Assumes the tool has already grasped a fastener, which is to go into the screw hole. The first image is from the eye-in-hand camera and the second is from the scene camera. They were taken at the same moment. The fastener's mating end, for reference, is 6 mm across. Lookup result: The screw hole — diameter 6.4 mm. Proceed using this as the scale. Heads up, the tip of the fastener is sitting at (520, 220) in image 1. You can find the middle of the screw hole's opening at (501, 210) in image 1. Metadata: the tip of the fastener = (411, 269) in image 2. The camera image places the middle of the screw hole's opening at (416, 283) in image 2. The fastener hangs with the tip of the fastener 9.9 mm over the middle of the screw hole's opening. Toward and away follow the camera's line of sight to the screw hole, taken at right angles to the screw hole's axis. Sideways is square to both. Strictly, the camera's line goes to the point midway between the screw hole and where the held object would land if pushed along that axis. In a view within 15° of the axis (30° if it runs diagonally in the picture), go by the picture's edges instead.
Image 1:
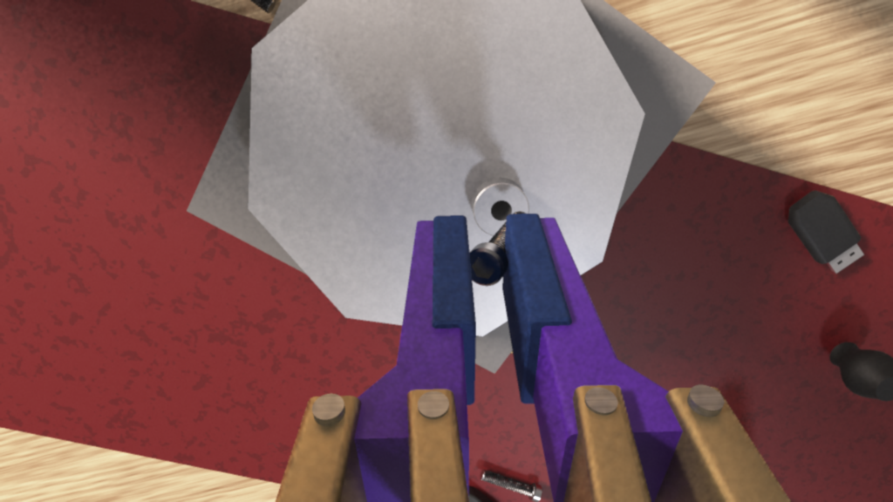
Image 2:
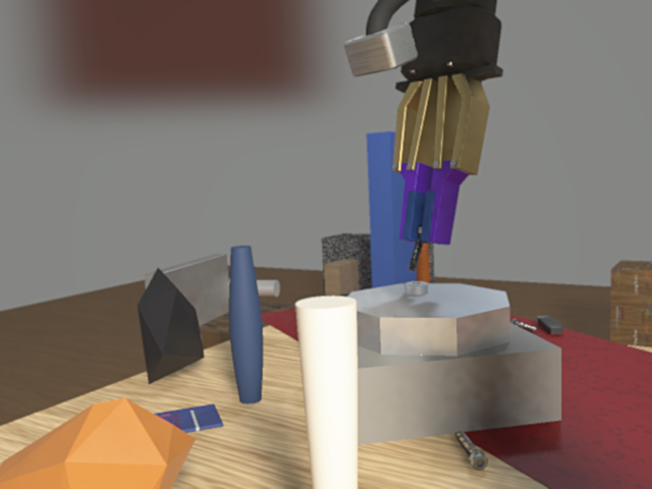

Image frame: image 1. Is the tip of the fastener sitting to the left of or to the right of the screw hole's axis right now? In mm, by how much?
3.9 mm right

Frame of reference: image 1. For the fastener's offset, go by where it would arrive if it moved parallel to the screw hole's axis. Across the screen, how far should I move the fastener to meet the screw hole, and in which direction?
3.9 mm to the left

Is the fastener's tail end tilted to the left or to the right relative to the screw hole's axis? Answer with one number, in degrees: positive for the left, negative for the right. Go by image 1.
+20

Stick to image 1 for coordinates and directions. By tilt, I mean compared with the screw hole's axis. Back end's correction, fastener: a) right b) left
a

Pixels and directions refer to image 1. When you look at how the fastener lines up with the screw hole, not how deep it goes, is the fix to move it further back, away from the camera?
No

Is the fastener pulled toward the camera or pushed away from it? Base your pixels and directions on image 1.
pushed
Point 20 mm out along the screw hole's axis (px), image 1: (509, 232)
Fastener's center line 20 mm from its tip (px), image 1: (501, 244)
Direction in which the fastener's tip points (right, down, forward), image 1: [0.36, -0.35, 0.86]
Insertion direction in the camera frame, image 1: [-0.01, -0.36, 0.93]
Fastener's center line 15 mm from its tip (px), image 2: (416, 252)
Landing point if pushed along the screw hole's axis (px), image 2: (412, 282)
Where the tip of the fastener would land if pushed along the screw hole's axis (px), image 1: (515, 210)

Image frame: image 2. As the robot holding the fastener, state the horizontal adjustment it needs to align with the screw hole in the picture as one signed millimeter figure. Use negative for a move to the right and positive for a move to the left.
-3.2 mm

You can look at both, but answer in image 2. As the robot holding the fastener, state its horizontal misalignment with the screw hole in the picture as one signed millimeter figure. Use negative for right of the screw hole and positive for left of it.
+3.2 mm
